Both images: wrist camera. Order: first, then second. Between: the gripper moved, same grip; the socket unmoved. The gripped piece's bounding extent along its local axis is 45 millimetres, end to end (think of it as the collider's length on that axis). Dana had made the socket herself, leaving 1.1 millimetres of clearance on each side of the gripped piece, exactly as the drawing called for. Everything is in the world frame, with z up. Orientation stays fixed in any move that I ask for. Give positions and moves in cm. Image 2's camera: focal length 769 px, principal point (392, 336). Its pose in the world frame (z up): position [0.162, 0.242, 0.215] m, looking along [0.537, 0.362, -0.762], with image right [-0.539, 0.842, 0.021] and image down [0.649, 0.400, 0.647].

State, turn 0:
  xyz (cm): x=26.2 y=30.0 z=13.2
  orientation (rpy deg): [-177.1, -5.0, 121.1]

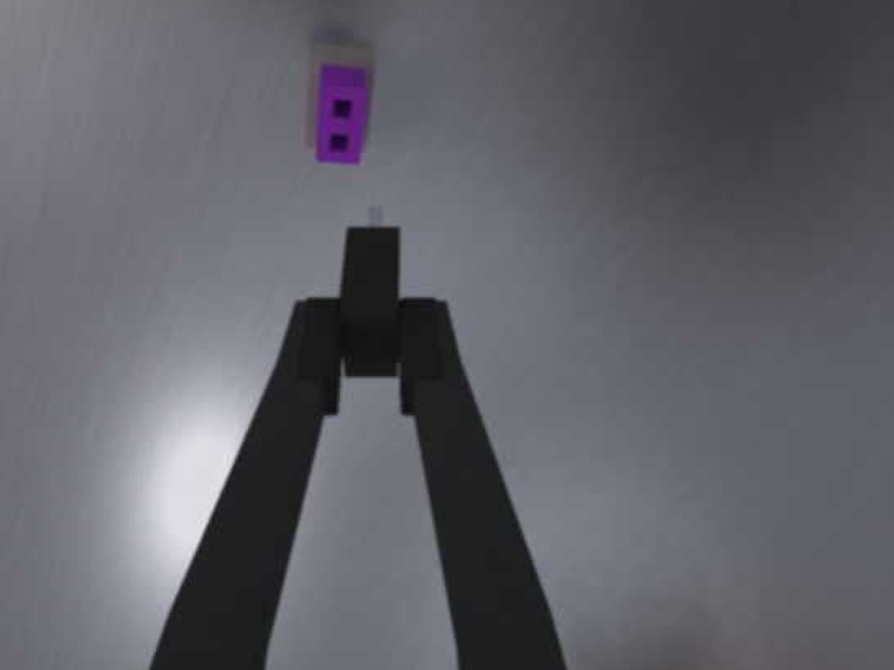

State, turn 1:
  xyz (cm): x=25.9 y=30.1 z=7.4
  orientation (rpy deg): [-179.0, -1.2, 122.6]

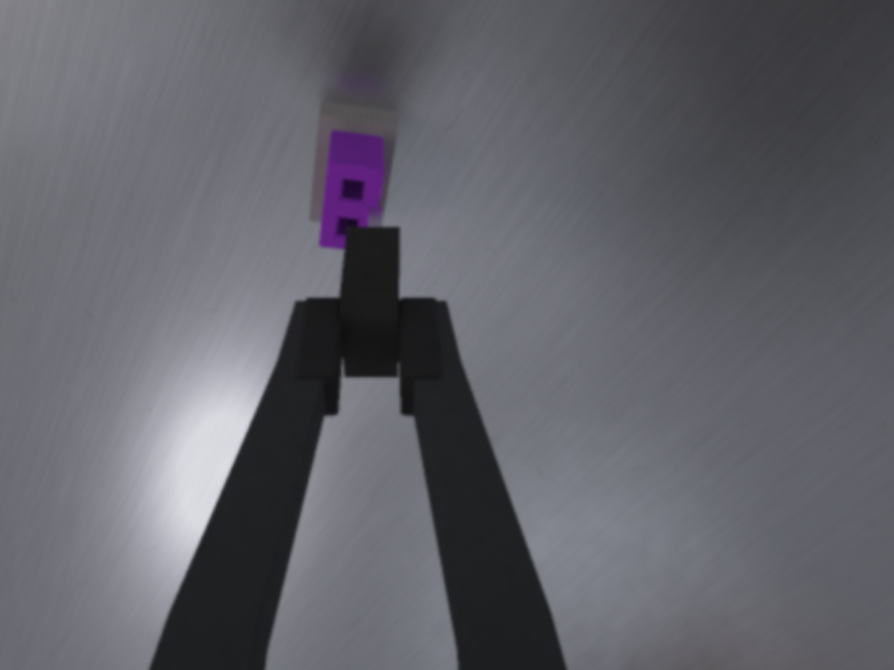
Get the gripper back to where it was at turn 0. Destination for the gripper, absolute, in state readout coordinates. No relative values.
x=26.2 y=30.0 z=13.2
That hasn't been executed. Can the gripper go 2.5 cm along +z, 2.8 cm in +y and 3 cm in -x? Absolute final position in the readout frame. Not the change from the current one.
x=22.9 y=32.9 z=9.9
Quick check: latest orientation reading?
[-179.0, -1.2, 122.6]
